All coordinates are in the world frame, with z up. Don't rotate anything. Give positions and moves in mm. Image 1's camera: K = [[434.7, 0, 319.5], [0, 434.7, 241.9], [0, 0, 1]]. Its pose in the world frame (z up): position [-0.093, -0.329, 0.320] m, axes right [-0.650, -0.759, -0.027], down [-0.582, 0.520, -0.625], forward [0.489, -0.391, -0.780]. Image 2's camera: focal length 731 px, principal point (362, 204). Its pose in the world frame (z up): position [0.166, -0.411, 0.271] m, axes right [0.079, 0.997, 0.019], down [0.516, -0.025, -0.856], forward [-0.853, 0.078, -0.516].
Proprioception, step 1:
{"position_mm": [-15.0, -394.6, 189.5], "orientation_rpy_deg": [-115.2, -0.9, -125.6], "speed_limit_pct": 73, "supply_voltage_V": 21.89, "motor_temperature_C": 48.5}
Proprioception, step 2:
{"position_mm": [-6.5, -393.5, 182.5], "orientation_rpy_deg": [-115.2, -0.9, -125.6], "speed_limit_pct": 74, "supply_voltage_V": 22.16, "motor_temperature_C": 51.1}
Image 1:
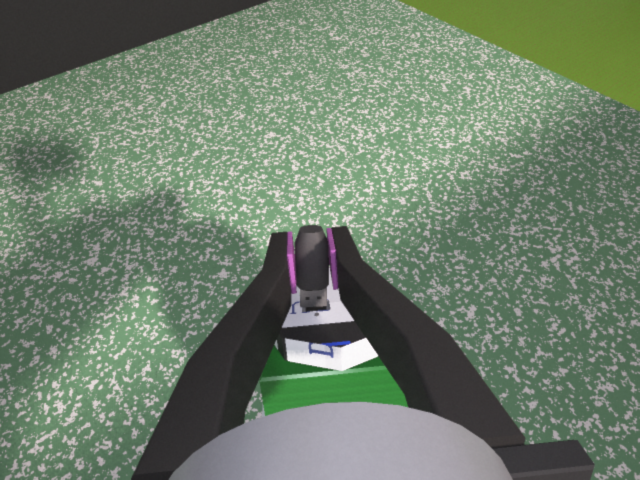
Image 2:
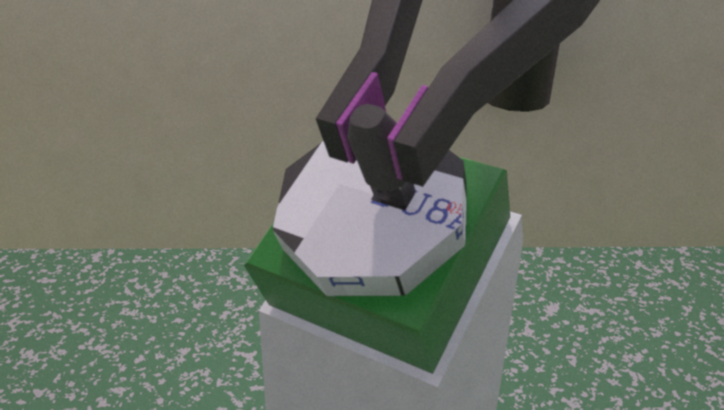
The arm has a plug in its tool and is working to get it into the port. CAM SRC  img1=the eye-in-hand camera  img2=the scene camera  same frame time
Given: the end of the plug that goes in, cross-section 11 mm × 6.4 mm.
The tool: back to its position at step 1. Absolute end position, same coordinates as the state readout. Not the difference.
[-15.0, -394.6, 189.5]

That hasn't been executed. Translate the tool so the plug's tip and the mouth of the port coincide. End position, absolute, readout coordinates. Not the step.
[-7.6, -393.8, 181.1]

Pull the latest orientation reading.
[-115.2, -0.9, -125.6]
